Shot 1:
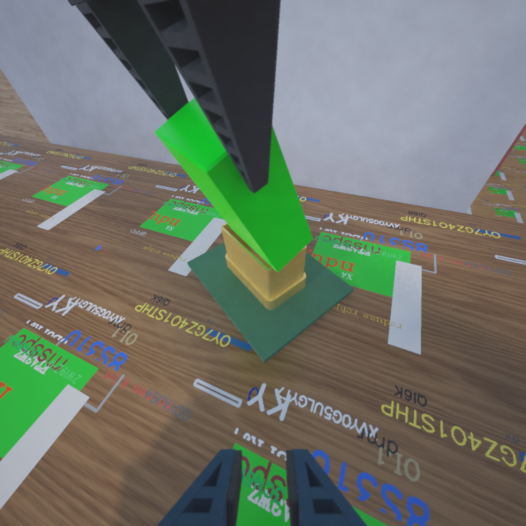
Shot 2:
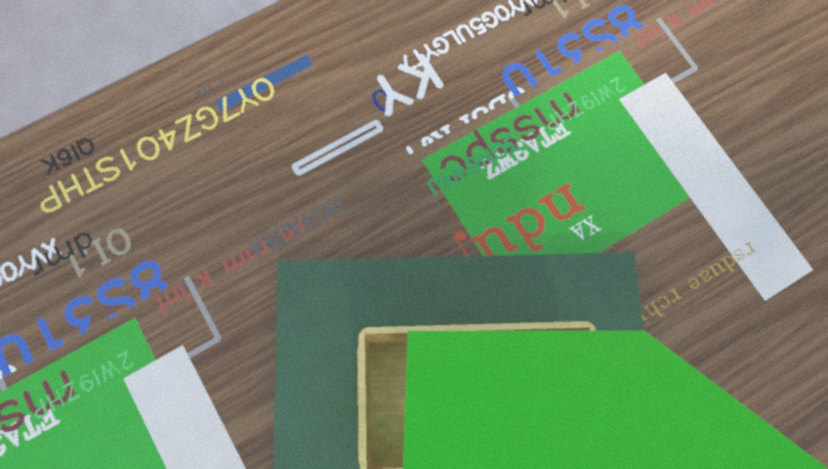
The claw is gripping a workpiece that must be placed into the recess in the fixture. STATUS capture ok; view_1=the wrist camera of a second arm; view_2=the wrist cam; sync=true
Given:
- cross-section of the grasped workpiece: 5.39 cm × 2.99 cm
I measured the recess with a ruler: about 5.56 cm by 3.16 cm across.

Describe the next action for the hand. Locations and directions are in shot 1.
Tilt the workpiece's tail end 18° right and 11° farther from the camera, pivoting on its leading end. Move the workpiece 5.6 mm left and 7.4 mm farther from the camera. Then slide it straight in.
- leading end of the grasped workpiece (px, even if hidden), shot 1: x=269, y=234
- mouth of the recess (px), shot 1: x=261, y=235
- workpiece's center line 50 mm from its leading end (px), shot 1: x=236, y=179
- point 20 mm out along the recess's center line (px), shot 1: x=259, y=212
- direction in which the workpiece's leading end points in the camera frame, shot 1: [0.36, 0.47, 0.81]
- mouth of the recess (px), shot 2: x=481, y=396
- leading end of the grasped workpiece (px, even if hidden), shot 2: x=524, y=392
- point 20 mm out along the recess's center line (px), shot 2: x=492, y=392
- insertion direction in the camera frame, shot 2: [-0.02, 0.26, 0.97]
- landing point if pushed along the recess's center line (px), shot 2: x=519, y=394
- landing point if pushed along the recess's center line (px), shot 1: x=269, y=242
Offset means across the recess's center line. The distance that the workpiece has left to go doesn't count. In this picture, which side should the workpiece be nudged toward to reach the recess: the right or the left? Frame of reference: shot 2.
It should be nudged toward the left.
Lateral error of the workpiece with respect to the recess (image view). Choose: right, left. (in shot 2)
Right
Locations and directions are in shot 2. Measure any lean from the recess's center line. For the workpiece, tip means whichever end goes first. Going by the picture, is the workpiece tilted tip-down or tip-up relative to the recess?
tip-up
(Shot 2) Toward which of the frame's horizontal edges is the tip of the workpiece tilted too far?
Toward the top edge
